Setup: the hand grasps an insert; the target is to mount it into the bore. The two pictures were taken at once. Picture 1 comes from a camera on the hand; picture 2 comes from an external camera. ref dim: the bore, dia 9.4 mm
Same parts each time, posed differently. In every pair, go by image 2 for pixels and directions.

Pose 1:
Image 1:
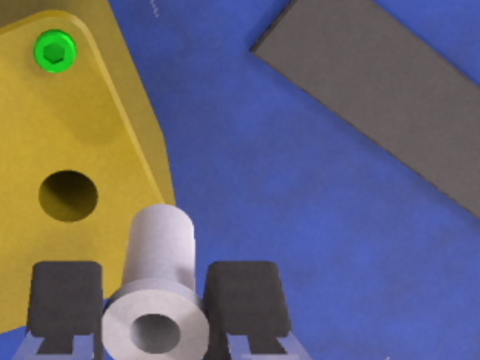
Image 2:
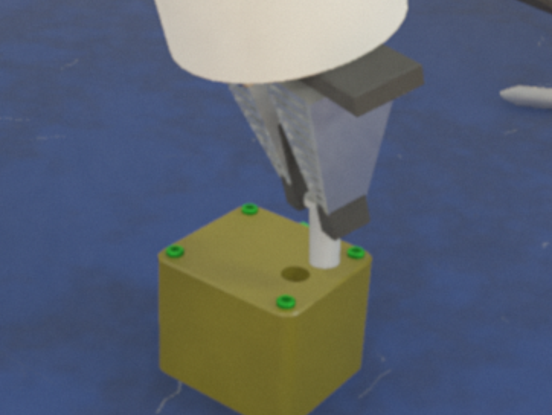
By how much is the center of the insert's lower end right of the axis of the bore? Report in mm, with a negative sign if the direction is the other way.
8.5

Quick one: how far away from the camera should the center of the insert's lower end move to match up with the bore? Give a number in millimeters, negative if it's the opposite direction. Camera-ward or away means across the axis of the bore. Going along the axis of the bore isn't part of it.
10.7

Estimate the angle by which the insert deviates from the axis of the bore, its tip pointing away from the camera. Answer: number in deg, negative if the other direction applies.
-5

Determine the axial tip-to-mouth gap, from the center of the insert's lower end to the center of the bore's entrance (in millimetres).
11.8 mm

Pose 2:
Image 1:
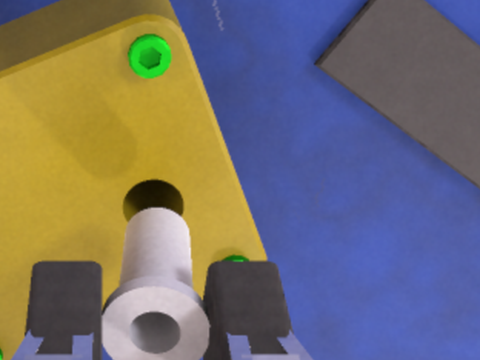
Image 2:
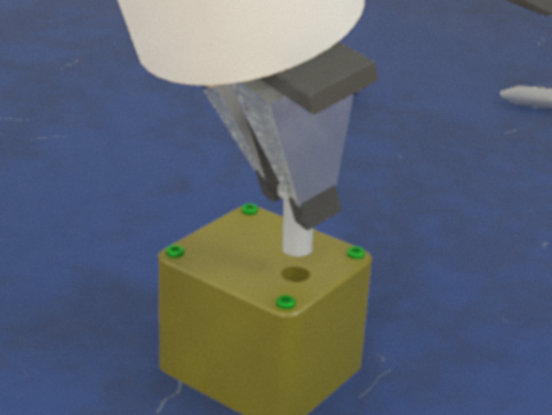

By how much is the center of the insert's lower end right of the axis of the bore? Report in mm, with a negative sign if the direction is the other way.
0.1

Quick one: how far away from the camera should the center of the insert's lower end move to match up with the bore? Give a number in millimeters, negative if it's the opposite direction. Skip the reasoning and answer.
-0.1

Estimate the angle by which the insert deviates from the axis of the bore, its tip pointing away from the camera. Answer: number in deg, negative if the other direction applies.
-4

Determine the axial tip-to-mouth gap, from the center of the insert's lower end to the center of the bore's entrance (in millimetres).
8.9 mm
